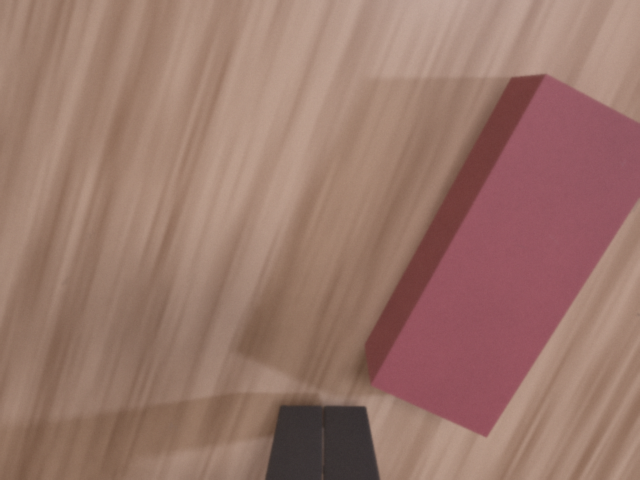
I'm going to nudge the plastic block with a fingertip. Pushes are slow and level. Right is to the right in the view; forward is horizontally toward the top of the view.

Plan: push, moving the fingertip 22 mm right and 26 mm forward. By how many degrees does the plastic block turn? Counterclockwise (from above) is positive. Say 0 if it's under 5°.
0
